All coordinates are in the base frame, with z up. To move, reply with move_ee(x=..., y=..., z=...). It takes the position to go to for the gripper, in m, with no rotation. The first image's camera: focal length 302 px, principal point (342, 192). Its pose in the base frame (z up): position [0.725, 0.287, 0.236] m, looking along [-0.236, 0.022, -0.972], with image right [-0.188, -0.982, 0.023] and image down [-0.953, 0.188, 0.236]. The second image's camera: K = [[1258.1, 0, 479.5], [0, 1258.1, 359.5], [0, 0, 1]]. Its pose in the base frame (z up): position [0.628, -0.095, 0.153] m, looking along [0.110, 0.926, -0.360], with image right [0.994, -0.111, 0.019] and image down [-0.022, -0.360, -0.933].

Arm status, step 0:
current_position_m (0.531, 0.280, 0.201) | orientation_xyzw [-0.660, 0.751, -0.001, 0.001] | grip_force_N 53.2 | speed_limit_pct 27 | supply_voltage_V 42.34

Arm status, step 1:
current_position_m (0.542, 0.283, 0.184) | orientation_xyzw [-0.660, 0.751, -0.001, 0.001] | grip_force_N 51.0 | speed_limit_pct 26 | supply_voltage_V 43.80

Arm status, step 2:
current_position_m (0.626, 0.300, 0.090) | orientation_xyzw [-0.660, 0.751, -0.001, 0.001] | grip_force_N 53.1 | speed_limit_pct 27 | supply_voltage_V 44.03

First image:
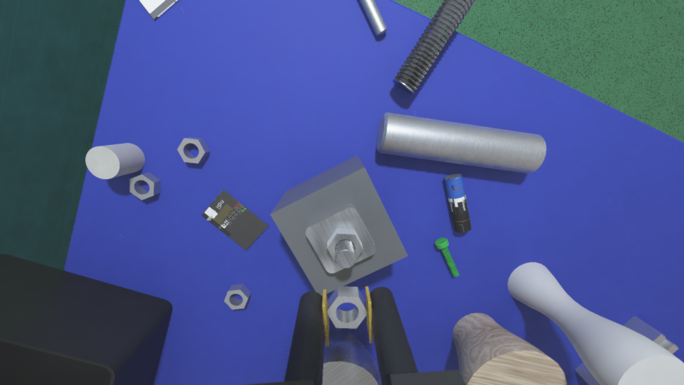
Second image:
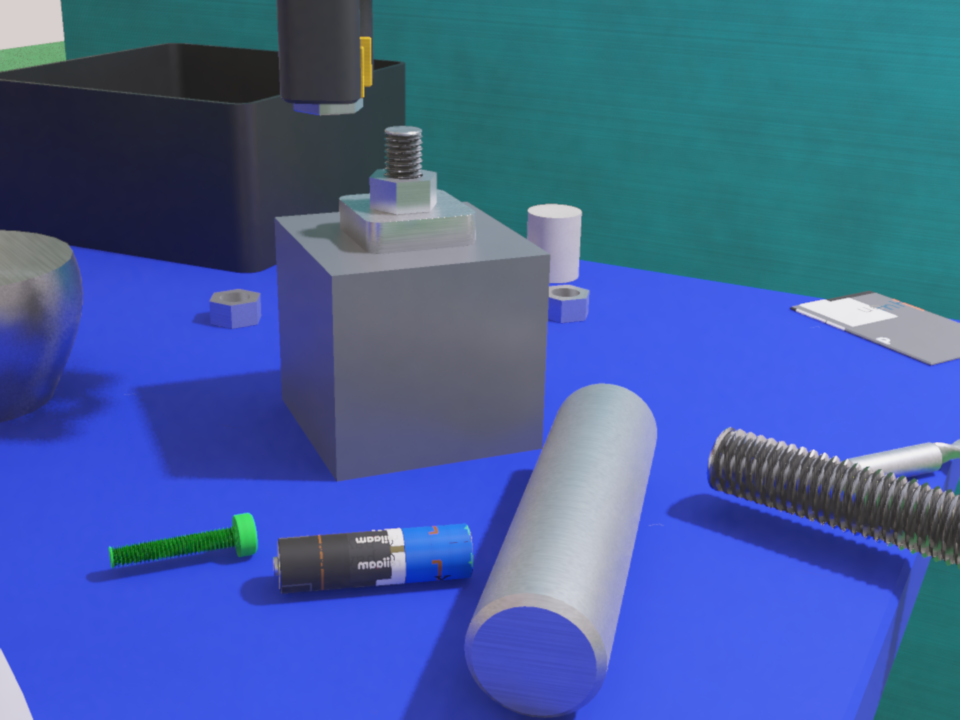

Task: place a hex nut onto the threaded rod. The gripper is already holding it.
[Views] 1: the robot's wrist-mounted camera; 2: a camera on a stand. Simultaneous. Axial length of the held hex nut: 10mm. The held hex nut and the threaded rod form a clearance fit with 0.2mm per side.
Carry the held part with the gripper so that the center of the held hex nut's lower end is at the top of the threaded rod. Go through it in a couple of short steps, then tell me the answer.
Now at (0.626, 0.300, 0.090)
Move by (0.023, -0.004, -0.006)
x: 0.626 + 0.023 = 0.649
y: 0.300 - 0.004 = 0.296
z: 0.090 - 0.006 = 0.084
=> move_ee(x=0.649, y=0.296, z=0.084)
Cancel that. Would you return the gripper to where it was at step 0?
move_ee(x=0.531, y=0.280, z=0.201)
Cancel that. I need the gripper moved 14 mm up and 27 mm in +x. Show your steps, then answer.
Now at (0.626, 0.300, 0.090)
Move by (0.027, 0.000, 0.014)
x: 0.626 + 0.027 = 0.653
y: 0.300 + 0.000 = 0.300
z: 0.090 + 0.014 = 0.104
=> move_ee(x=0.653, y=0.300, z=0.104)
